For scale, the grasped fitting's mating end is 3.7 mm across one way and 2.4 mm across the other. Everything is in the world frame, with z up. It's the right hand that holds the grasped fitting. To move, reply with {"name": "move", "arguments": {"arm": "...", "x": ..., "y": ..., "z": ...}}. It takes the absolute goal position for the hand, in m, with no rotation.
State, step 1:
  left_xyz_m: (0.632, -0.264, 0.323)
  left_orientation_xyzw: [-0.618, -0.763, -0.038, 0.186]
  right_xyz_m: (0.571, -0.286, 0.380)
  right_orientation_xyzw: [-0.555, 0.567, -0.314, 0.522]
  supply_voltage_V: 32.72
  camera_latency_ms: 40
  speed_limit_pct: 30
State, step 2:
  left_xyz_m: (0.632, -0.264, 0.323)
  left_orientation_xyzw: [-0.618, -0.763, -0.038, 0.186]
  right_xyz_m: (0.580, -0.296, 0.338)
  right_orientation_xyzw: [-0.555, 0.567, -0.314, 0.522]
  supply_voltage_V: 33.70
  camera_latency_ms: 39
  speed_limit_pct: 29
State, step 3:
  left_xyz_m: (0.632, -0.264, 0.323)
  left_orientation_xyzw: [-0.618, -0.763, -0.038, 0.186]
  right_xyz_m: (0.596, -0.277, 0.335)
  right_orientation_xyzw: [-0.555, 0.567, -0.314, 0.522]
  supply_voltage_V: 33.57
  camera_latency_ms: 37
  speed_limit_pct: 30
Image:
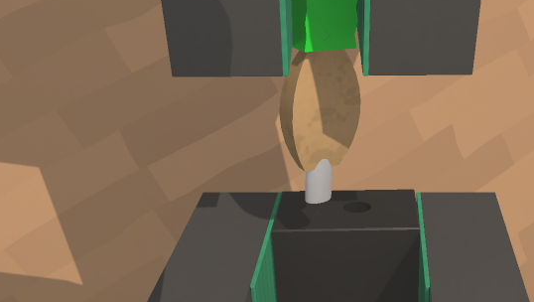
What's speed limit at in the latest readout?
30%
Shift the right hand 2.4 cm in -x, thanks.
{"name": "move", "arguments": {"arm": "right", "x": 0.572, "y": -0.277, "z": 0.335}}
